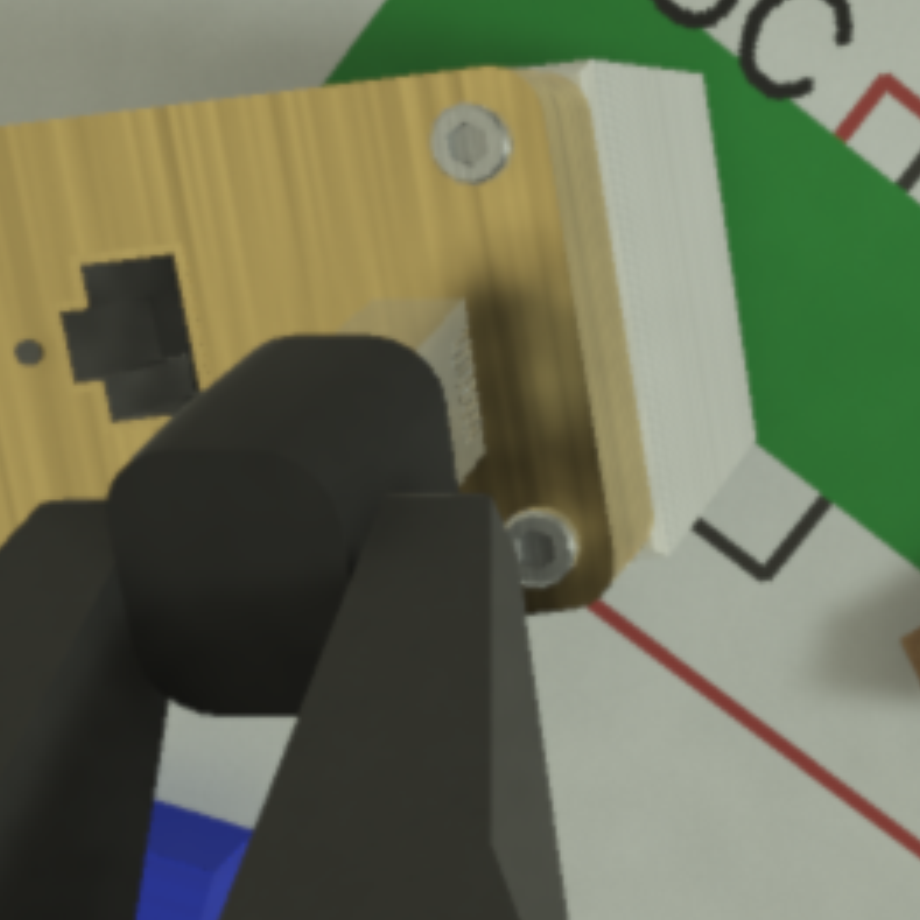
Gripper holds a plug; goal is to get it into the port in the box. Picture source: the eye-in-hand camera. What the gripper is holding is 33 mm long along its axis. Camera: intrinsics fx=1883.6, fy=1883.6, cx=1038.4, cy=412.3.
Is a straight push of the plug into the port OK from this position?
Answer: Not yet. Tilt the plug's rear end 11° up in the image and 7° toward the camera, pivoting on its tip. Turn it 6° counterclockwise, as seen from its rear end. Shift the plug 9.3 mm up in the image and 22.4 mm away from the camera. Then slide it straight in.
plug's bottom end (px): [430, 375]
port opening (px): [142, 338]
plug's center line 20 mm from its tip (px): [325, 489]
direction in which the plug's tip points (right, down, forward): [0.02, -0.37, 0.93]
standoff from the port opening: 8.9 mm
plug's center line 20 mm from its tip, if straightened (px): [332, 420]
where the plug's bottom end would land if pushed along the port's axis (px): [465, 359]
